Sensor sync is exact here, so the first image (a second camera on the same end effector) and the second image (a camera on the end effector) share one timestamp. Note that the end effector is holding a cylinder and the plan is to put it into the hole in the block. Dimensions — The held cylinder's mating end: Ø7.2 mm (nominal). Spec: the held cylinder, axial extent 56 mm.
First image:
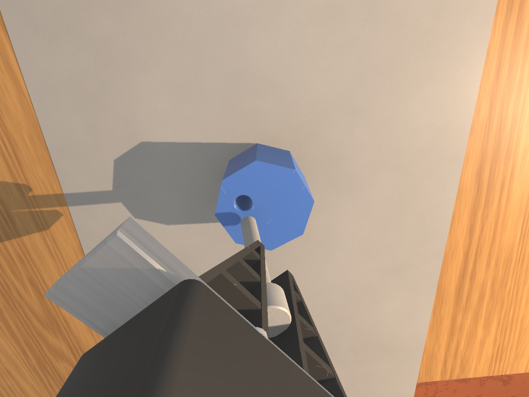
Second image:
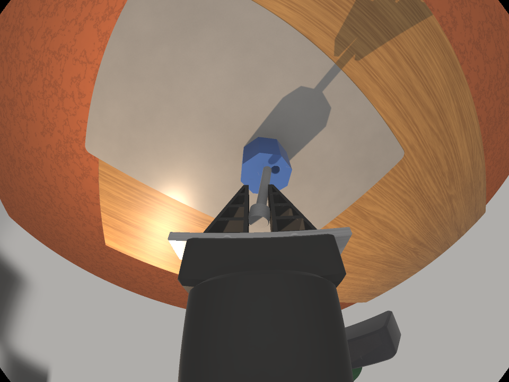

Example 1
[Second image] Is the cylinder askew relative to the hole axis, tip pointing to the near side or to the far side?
near side
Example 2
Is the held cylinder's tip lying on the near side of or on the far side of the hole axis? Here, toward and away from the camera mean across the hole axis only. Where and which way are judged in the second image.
near side
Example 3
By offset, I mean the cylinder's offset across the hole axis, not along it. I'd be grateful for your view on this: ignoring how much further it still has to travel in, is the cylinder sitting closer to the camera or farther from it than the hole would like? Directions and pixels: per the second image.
closer
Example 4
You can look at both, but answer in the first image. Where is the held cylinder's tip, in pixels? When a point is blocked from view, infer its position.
(248, 222)
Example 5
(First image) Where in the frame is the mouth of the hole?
(243, 203)
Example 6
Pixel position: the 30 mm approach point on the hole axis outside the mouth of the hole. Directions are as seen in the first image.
(238, 236)
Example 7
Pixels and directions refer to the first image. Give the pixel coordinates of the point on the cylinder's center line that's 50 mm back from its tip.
(266, 308)
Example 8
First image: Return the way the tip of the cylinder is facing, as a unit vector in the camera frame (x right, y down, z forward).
[-0.16, -0.46, 0.87]
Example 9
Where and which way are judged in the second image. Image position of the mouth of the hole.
(275, 169)
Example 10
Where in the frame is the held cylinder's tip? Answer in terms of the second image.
(267, 169)
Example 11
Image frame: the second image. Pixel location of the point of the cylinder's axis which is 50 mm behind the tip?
(259, 215)
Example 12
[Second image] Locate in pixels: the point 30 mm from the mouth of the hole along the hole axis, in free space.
(279, 191)
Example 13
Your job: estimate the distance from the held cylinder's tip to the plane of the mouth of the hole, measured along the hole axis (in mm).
4 mm
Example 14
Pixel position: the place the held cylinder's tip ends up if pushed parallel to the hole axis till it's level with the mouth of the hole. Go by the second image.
(267, 166)
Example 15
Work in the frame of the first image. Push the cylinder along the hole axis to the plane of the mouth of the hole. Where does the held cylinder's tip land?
(248, 218)
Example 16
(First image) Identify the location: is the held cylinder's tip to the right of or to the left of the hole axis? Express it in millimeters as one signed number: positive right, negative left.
3
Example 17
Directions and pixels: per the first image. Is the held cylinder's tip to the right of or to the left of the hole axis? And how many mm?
right, 3 mm
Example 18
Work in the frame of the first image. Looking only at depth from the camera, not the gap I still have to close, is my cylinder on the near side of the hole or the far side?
It's on the far side.
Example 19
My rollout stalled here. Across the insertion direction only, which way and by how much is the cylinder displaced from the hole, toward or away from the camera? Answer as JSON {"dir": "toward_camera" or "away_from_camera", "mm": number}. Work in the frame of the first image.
{"dir": "away_from_camera", "mm": 8}
